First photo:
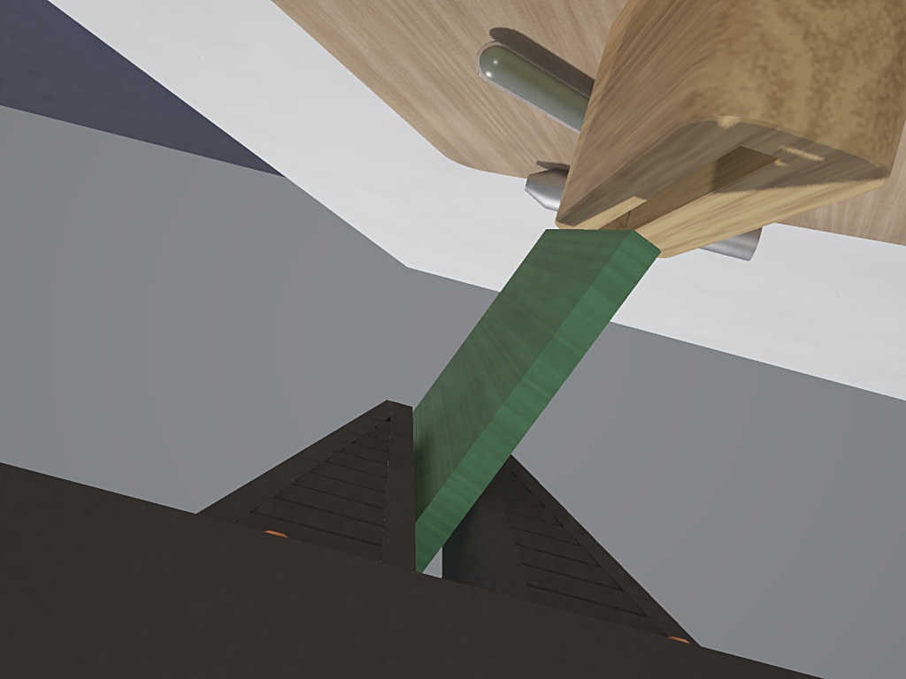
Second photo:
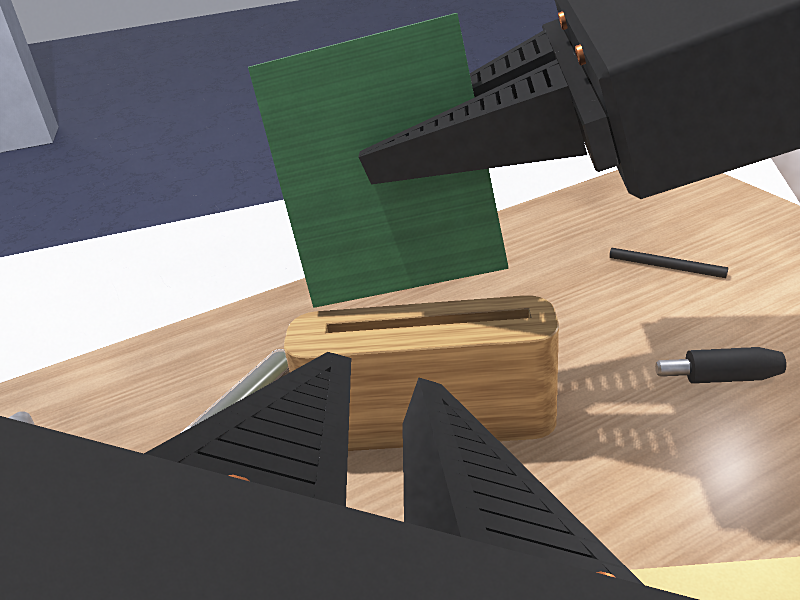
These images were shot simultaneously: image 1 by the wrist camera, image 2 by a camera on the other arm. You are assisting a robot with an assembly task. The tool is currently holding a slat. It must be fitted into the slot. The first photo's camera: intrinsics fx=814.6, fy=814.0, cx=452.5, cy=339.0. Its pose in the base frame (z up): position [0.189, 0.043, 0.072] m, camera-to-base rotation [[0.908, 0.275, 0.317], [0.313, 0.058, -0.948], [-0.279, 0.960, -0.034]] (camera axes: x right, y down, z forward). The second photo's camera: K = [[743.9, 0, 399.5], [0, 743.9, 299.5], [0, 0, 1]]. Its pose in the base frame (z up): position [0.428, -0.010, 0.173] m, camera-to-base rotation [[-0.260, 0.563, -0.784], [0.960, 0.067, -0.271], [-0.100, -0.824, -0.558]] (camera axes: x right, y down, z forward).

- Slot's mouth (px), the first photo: (666, 204)
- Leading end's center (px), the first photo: (590, 236)
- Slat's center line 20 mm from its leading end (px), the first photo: (513, 341)
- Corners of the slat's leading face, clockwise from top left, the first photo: (546, 228), (632, 228), (662, 250), (564, 241)
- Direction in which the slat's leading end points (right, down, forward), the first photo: [0.59, -0.81, -0.08]
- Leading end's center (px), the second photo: (409, 287)
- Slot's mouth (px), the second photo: (426, 320)
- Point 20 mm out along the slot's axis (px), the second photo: (421, 265)
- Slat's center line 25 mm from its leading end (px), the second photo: (391, 209)
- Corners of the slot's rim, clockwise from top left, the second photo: (326, 323), (528, 308), (530, 317), (325, 332)
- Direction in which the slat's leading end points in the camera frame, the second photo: [0.23, 0.94, 0.24]
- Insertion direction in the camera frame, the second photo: [0.10, 0.82, 0.56]
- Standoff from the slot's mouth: 7.0 mm
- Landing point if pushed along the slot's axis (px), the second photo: (411, 305)
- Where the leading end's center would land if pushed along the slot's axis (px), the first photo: (602, 193)
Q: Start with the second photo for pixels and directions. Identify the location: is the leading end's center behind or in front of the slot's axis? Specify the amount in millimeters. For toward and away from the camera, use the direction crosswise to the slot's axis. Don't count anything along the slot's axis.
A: 8.9 mm behind
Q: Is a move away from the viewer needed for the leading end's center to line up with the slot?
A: No
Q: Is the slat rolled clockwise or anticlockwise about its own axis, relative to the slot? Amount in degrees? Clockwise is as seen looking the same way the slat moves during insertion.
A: 2.2° clockwise
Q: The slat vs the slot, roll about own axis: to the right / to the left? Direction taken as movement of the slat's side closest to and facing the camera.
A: Left
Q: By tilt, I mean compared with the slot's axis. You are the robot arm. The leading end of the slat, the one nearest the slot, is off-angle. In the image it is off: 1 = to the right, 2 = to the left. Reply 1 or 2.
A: 1
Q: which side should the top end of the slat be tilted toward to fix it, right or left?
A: right
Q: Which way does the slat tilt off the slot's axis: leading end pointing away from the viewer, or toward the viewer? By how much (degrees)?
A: 19.7° toward
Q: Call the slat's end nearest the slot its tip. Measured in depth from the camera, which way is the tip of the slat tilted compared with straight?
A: Toward the camera
